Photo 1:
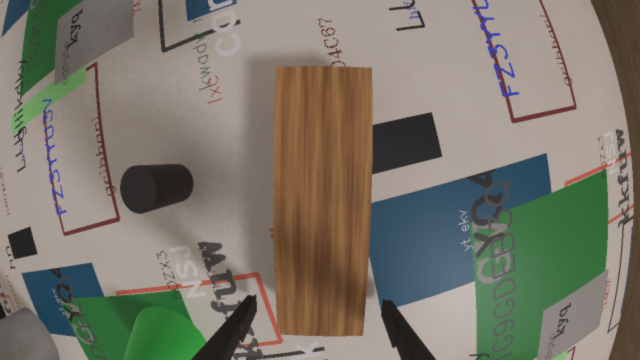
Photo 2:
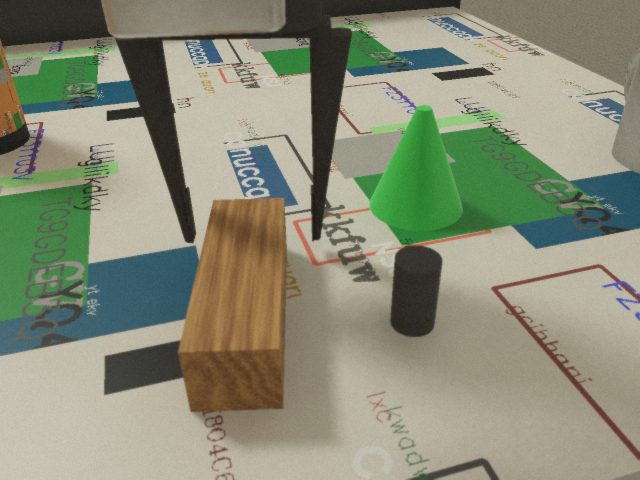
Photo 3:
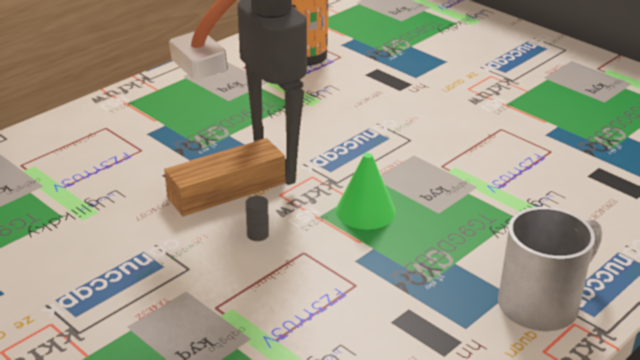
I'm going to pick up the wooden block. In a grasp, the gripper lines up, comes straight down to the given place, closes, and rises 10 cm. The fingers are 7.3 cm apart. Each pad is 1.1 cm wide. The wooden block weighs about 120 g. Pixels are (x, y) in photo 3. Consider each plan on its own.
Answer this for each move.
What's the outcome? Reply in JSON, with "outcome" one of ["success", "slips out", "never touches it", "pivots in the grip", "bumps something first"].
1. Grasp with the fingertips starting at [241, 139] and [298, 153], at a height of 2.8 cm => {"outcome": "slips out"}
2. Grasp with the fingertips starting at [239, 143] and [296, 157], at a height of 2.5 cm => {"outcome": "slips out"}
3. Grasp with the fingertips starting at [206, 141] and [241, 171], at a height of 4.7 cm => {"outcome": "never touches it"}
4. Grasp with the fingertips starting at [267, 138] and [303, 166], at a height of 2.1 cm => {"outcome": "never touches it"}
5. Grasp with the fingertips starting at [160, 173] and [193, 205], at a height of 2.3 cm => {"outcome": "success"}
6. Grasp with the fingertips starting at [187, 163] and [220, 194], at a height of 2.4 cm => {"outcome": "success"}
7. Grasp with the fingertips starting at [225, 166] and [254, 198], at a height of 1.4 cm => {"outcome": "success"}
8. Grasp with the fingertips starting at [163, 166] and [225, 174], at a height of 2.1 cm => {"outcome": "bumps something first"}
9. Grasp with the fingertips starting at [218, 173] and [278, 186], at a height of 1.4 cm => {"outcome": "bumps something first"}
